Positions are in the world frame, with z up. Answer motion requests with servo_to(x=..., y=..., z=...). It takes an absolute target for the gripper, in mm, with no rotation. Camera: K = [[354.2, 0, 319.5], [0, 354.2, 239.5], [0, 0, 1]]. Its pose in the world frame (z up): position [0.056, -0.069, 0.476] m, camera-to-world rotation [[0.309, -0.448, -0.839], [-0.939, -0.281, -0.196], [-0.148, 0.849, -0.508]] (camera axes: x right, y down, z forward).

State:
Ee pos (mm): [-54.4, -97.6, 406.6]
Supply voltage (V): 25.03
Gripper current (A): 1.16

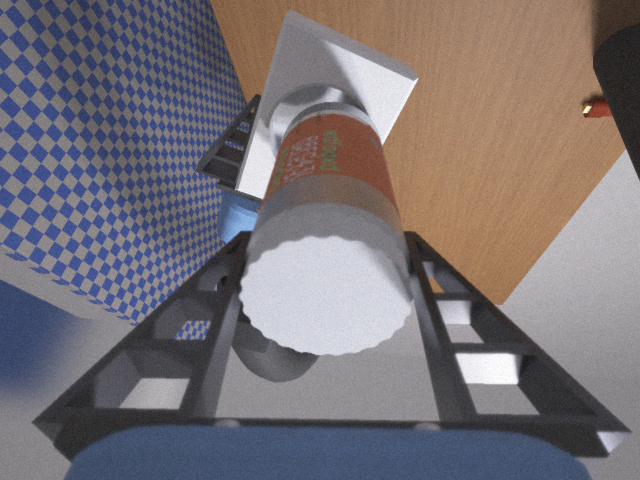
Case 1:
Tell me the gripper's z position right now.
406.6

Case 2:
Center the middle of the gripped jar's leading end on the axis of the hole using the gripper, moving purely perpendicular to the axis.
servo_to(x=-53.1, y=-89.4, z=406.1)
